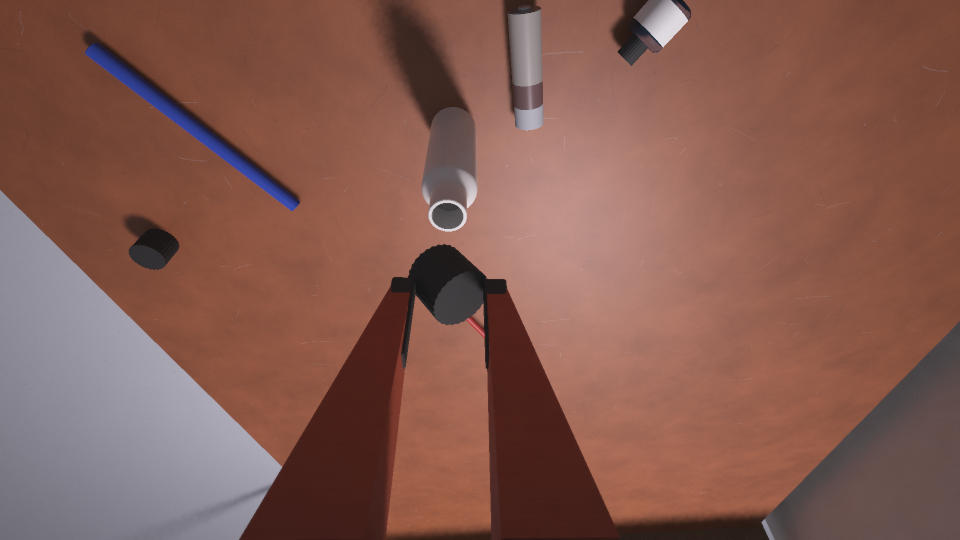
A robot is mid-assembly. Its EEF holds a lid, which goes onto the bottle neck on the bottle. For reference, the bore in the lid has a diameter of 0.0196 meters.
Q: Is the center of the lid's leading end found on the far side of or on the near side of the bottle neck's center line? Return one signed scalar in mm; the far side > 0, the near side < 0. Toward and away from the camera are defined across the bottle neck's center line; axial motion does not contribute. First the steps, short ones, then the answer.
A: Leading end at x=435, y=270, bottle neck at x=447, y=216
Gap along the axis ≈ 40.8 mm
Pushed straight on, it lands at x=440, y=215
Its miss has a component of 0.6 px to the near side
Scale that way ≈ 1.68 px/mm
Offset = 0.6 / 1.68 = 0.4 mm
Final answer: -0.4
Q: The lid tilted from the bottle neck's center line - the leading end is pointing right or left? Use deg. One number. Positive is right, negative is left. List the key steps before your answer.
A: Leading end at x=435, y=270
20 mm back along its center line: x=460, y=297
If it were straight, that would be at x=432, y=305
The difference has a component of 28.0 px right
At about 2.59 px/mm, that's 28.0 / 2.59 = 10.8 mm
Its tail end leans asin(10.8 / 20) = 33° that way, so its leading end points left
Final answer: -33
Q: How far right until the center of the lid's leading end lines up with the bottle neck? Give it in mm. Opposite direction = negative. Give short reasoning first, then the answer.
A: Leading end at x=435, y=270, bottle neck at x=447, y=216
Gap along the axis ≈ 40.8 mm
Pushed straight on, it lands at x=440, y=215
Its miss has a component of 7.2 px left
Scale that way ≈ 2.04 px/mm
Offset = 7.2 / 2.04 = 3.5 mm
Final answer: 3.5
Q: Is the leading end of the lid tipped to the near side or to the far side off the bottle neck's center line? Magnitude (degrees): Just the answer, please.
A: 8 degrees to the far side
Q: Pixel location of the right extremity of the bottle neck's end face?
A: x=466, y=218
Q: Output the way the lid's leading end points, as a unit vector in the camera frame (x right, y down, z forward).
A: [-0.57, -0.52, 0.64]
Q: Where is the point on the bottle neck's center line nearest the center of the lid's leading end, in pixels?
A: x=443, y=272
